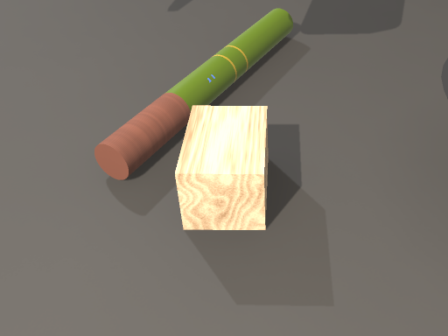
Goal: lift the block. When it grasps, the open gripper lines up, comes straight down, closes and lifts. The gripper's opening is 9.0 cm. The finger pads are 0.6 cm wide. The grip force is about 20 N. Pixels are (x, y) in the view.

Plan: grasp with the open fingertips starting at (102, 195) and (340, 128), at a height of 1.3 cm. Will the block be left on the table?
No.
